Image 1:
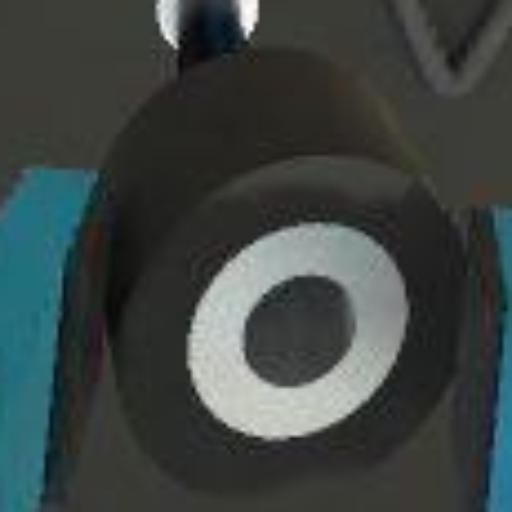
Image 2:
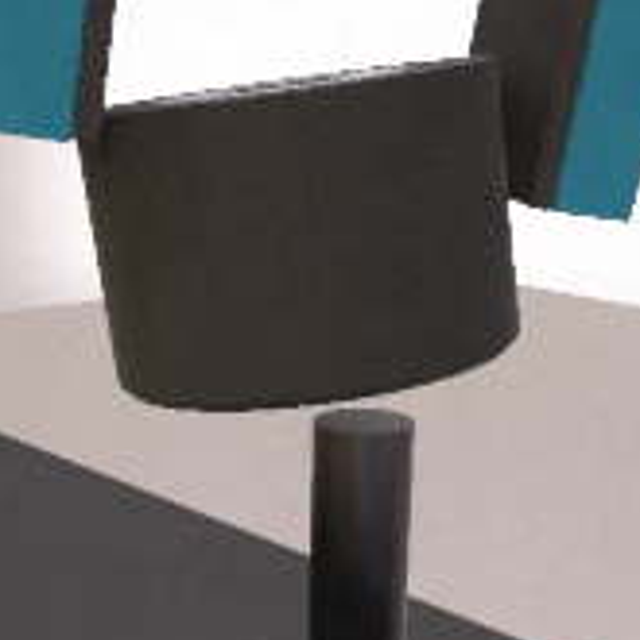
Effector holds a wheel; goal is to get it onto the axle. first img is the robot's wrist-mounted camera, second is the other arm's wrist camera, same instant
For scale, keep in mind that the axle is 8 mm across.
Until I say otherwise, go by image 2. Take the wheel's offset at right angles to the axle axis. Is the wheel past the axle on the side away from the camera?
Yes
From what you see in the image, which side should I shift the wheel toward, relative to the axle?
The right
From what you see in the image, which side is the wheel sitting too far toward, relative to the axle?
The left
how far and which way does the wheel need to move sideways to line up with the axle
4 mm right
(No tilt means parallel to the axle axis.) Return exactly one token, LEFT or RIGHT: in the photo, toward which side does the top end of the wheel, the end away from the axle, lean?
LEFT
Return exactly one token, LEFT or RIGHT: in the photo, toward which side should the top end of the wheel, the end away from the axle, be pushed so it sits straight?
RIGHT
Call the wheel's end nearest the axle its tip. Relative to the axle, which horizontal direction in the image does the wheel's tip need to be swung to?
Left
